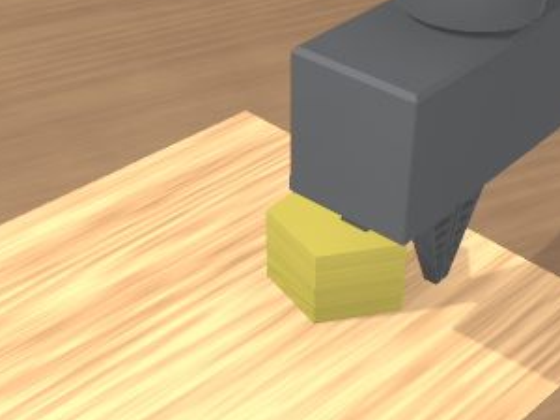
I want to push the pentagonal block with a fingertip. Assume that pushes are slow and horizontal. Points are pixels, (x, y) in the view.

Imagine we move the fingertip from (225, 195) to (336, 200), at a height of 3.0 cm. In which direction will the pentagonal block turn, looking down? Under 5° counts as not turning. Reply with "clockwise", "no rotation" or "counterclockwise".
clockwise

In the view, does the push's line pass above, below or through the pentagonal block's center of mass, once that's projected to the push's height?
Above it
